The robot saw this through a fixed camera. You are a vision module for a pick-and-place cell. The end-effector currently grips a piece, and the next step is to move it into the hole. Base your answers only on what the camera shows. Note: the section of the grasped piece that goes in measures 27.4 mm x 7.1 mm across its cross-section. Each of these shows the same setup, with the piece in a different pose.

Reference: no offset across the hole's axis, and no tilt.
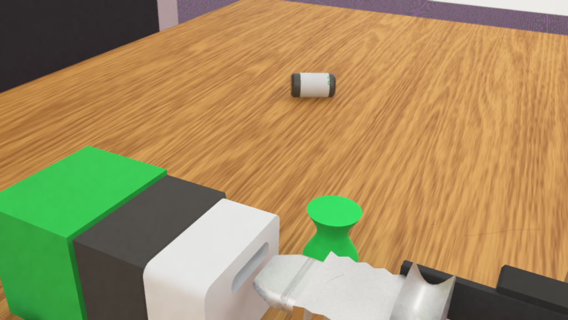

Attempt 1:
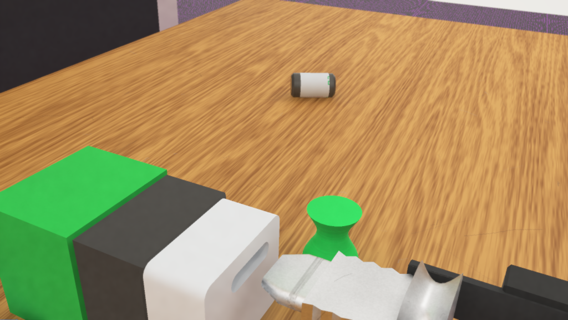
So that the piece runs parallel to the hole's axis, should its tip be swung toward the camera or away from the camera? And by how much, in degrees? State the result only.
0°
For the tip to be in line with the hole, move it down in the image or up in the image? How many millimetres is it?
down, 1 mm
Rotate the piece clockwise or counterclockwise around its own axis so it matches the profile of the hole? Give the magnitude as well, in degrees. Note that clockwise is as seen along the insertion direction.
counterclockwise, 1°
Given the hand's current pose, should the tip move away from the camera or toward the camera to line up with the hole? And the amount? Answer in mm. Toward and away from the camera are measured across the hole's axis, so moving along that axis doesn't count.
toward, 3 mm
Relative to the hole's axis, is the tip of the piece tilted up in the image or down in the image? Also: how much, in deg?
0°
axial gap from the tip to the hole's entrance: 8 mm

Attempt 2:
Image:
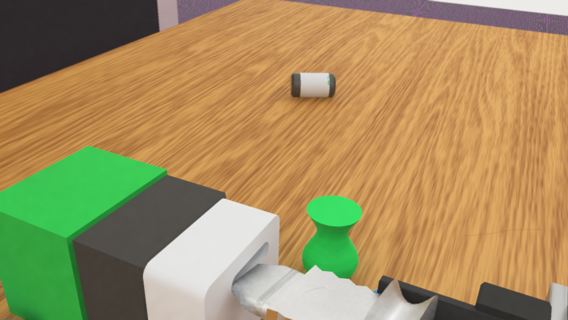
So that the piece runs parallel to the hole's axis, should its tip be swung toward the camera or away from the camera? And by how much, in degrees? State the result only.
toward, 4°
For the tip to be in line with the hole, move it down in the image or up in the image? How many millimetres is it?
up, 4 mm
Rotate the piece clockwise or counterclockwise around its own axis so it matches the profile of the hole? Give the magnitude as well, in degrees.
counterclockwise, 7°
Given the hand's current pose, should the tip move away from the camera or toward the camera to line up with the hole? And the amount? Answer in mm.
away, 3 mm
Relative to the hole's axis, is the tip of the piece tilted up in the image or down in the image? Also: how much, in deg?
up, 4°
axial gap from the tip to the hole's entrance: 1 mm
